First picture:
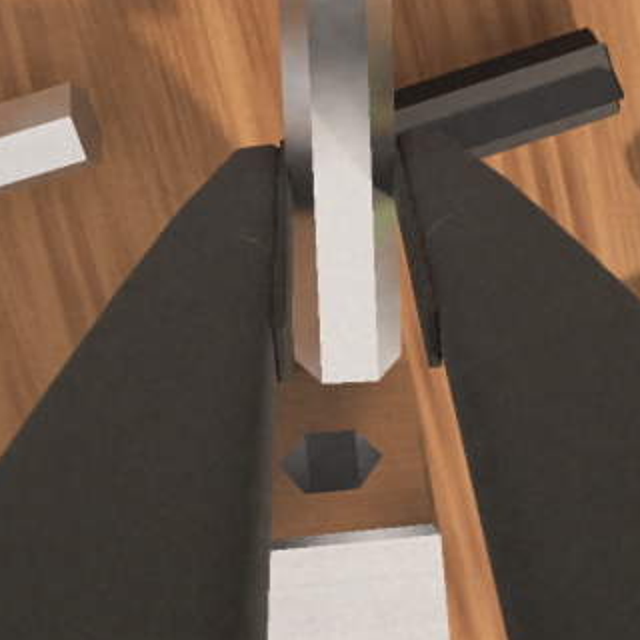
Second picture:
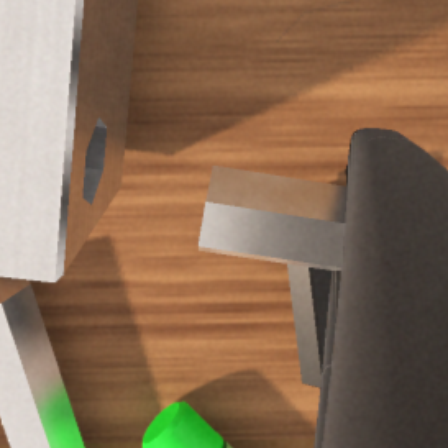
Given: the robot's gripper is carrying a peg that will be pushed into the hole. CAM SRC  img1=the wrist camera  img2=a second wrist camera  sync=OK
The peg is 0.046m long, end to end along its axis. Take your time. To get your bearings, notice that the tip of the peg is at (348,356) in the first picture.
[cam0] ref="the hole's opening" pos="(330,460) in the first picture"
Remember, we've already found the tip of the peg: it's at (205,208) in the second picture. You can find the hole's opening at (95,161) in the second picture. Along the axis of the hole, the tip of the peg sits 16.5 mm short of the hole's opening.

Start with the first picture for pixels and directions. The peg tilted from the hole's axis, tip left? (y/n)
yes

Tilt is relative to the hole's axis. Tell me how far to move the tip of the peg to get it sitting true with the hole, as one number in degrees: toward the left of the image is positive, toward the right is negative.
-3°

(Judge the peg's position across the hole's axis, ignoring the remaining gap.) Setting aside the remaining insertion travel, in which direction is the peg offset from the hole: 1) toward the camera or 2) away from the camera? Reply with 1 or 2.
1

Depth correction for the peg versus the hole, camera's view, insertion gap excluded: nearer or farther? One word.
farther

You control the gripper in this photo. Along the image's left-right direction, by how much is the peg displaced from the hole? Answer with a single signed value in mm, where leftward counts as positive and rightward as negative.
-3.4 mm

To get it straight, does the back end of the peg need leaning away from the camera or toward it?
Toward the camera

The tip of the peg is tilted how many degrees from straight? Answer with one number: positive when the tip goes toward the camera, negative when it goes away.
+2°
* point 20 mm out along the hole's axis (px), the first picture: (315,315)
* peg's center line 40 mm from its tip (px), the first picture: (335,27)
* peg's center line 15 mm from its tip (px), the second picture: (312,224)
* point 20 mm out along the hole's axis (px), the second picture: (236,178)
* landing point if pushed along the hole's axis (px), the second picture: (86,194)
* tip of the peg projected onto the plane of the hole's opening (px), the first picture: (360,478)

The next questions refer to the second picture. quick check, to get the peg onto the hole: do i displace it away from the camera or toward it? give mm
away from the camera, 2.3 mm

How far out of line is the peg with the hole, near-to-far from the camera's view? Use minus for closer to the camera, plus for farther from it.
-2.3 mm
